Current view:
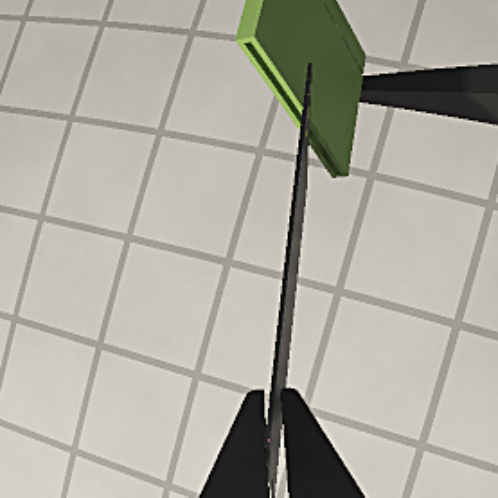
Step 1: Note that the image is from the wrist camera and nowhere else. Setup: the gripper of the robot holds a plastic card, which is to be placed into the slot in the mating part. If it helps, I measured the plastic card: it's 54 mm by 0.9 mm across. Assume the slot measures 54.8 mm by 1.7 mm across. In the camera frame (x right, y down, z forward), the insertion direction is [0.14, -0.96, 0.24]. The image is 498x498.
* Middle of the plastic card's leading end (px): (307, 132)
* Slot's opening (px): (297, 114)
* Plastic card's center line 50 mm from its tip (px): (287, 316)
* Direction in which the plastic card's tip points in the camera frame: [0.09, -0.96, 0.27]
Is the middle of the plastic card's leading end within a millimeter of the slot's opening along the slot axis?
Yes
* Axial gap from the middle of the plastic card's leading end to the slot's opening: 0.8 mm
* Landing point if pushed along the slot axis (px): (308, 130)
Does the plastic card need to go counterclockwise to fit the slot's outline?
Yes
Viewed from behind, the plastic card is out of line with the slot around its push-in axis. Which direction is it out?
Clockwise
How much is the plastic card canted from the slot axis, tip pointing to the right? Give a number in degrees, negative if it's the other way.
-3.0
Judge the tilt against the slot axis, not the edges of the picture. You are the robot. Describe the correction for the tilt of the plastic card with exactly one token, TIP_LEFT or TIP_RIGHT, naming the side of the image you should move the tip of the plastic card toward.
TIP_RIGHT
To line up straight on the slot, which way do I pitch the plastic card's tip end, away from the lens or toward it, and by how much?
Toward the lens, 1.6°
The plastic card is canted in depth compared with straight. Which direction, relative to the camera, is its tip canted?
Away from the camera
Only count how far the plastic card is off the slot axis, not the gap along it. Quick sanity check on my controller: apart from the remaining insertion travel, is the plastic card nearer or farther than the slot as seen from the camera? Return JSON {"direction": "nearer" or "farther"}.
{"direction": "farther"}
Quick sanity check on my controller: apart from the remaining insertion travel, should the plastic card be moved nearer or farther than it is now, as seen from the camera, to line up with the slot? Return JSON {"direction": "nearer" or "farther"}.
{"direction": "nearer"}
